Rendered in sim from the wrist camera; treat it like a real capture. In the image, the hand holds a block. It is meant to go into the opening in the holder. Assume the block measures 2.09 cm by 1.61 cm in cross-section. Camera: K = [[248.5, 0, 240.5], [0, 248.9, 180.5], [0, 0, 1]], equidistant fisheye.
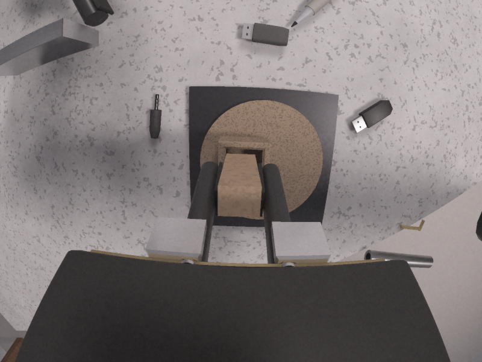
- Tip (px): (240, 164)
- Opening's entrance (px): (243, 164)
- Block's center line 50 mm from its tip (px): (239, 188)
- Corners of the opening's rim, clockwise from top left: (225, 149), (262, 150), (261, 179), (225, 178)
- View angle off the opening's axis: 15°
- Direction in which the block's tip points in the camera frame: [0.01, -0.33, 0.95]
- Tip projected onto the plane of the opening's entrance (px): (240, 163)
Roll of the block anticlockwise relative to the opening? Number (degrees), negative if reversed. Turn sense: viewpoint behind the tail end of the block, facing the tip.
0
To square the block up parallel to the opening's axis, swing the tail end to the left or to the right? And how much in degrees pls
0°
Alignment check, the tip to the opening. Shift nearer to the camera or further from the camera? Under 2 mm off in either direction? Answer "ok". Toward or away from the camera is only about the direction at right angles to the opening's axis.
ok
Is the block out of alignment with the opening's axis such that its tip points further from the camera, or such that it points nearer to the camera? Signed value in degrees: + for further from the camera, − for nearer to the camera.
0
